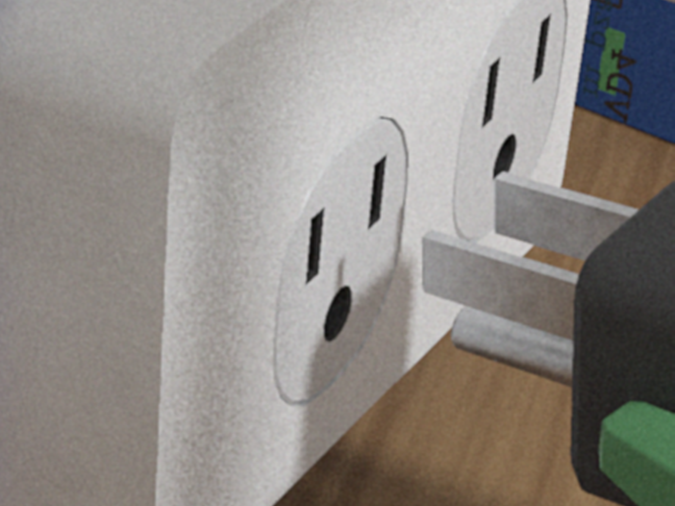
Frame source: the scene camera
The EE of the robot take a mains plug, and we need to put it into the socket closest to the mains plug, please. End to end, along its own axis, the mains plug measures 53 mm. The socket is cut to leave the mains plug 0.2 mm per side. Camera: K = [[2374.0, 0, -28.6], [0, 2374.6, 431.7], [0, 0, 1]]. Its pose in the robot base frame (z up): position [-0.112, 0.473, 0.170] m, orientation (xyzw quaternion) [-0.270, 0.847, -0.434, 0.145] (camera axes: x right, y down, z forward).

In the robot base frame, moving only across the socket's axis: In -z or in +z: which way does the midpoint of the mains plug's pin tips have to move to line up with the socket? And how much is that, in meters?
+z, 0.0006 m
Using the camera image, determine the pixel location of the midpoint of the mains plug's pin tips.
(460, 275)
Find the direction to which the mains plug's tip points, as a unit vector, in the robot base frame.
[0.99, -0.11, -0.09]
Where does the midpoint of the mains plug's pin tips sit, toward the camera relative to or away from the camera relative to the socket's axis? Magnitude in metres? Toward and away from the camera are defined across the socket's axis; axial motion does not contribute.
away, 0.0049 m
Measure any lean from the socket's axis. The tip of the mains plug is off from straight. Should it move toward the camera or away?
toward
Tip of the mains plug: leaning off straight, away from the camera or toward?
Away
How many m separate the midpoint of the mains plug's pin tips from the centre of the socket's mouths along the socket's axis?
0.0102 m
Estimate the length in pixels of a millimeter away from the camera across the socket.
3.8
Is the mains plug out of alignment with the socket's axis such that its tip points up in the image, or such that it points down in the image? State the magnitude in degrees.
down, 1°
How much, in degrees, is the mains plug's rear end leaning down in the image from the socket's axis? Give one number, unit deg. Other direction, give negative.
-1
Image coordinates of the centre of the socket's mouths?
(342, 263)
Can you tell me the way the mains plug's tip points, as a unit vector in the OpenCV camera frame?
[-0.74, -0.31, 0.60]
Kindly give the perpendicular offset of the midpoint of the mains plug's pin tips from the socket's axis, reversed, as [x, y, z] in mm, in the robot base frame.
[0.0, 5.5, 0.6]
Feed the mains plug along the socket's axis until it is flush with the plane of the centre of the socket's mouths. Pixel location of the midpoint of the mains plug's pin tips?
(368, 244)
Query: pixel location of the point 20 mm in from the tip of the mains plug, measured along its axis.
(644, 333)
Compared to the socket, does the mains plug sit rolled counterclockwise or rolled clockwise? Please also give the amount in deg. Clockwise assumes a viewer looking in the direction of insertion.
counterclockwise, 4°
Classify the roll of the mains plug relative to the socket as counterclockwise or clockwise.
counterclockwise
